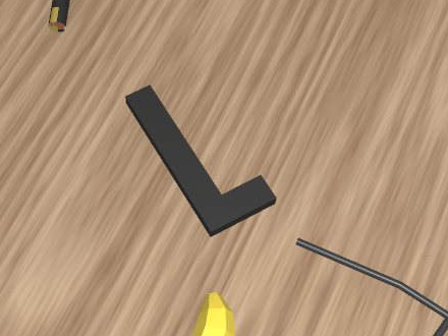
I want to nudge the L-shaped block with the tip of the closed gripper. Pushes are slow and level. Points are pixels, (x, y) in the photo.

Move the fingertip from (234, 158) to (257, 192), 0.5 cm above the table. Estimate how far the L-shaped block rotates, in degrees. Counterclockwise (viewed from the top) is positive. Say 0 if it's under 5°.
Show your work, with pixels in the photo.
In the photo, it goes mostly down.
The center of mass is at (193, 166).
The push's line passes right of the center of mass.
Pushing down, right of the center of mass, turns it clockwise.
Answer: -9
